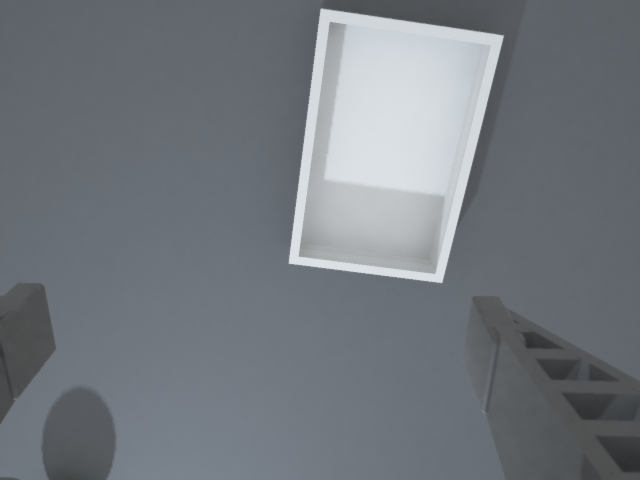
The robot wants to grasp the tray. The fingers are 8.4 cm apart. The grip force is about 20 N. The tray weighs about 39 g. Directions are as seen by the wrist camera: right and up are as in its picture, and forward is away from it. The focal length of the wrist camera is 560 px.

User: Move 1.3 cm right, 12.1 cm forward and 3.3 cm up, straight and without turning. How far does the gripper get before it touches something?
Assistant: All the way

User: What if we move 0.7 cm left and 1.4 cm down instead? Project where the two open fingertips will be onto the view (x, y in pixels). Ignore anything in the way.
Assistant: [15, 386] and [430, 398]

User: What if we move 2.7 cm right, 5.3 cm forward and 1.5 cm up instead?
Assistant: [229, 243] and [512, 251]

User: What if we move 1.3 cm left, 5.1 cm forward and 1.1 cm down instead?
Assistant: [91, 329] and [378, 337]

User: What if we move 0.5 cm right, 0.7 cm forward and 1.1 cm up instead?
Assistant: [88, 260] and [480, 271]

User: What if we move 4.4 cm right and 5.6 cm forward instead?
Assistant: [286, 291] and [563, 299]

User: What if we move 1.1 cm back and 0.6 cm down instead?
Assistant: [21, 357] and [483, 370]
